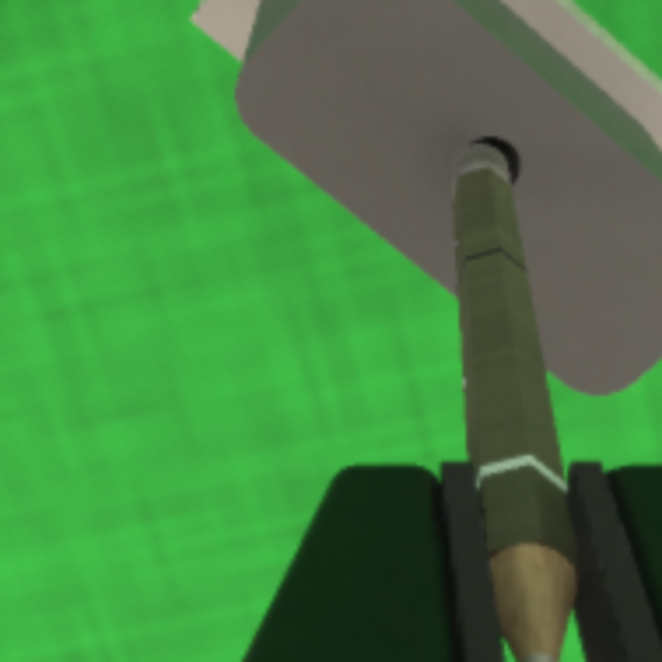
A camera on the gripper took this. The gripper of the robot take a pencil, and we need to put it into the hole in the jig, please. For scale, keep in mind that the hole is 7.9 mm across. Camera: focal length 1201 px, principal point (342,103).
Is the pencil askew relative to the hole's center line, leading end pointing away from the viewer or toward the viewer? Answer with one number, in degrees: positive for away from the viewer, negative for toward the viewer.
1

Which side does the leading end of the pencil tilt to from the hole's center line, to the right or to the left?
Right

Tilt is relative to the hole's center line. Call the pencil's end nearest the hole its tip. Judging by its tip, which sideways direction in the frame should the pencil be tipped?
Left

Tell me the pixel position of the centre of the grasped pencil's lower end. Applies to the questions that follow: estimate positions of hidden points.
(478,168)

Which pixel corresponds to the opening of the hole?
(489,166)

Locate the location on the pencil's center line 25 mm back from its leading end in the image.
(488,252)

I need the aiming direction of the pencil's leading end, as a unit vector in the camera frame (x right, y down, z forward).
[0.06, -0.31, 0.95]

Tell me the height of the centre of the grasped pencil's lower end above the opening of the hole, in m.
0.0003

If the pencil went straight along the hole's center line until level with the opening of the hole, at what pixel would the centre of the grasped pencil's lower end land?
(478,167)
